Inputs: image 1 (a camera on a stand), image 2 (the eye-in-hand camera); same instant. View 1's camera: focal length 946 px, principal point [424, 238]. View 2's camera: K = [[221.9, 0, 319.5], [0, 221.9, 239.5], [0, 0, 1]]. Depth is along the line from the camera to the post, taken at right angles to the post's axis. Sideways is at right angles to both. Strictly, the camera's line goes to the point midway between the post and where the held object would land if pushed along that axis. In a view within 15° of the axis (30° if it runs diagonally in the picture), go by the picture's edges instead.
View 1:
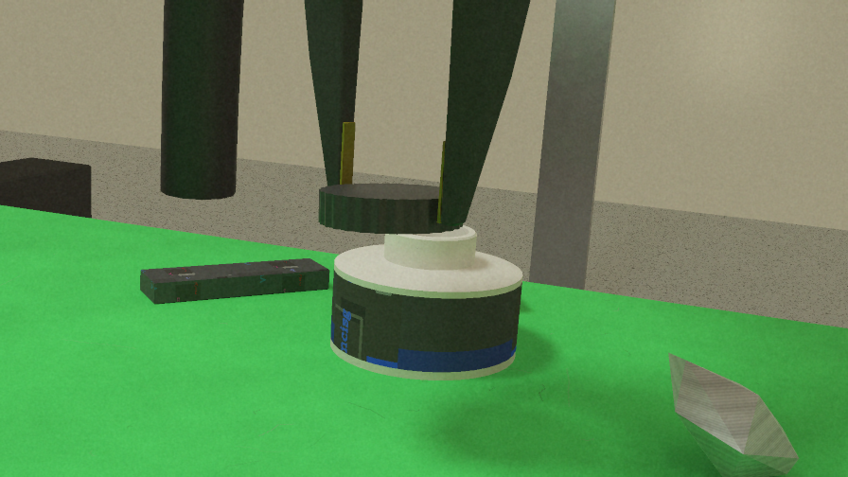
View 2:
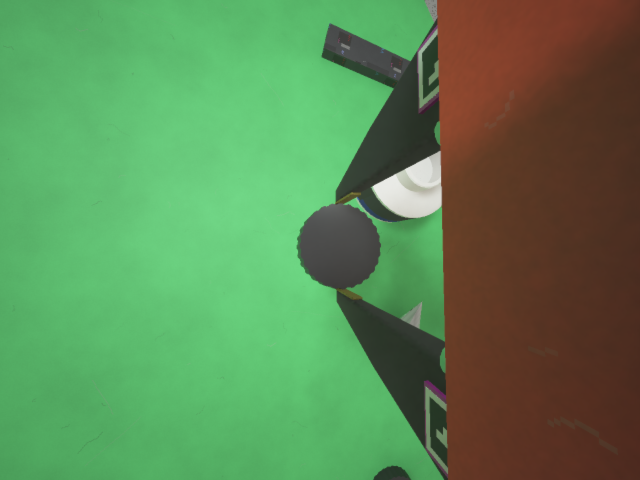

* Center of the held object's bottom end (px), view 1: [391, 223]
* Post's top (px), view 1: [431, 228]
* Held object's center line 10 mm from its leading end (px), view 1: [391, 195]
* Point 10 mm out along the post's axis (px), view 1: [432, 208]
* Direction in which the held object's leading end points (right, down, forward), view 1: [-0.03, 0.99, 0.16]
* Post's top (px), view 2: [426, 162]
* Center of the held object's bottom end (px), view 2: [335, 246]
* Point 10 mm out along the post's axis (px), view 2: [435, 157]
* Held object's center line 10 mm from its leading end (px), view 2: [341, 245]
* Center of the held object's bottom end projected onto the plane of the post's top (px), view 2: [325, 246]
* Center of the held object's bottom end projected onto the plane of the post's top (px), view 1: [386, 290]
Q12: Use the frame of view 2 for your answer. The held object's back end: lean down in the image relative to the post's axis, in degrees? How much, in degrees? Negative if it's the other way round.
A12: -3.5
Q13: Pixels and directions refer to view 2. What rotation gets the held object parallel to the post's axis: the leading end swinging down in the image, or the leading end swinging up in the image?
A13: Up
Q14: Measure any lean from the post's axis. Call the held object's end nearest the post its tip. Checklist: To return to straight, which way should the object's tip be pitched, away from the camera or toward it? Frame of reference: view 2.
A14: The tip should be pitched 2.0° away from the camera.
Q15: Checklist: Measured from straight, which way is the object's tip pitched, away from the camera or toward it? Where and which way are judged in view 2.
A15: The tip is pitched 2.0° toward the camera.
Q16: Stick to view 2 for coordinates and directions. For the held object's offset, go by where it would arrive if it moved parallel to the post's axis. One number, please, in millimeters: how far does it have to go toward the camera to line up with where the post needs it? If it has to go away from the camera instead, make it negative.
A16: -113.8 mm
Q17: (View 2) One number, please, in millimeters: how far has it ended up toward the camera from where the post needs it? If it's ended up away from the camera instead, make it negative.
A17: +113.8 mm
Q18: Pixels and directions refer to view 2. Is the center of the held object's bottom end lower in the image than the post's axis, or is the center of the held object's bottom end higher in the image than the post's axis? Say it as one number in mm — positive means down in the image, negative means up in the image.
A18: 34.5
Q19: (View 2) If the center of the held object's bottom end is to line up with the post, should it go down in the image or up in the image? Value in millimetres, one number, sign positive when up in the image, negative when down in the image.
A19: 34.5
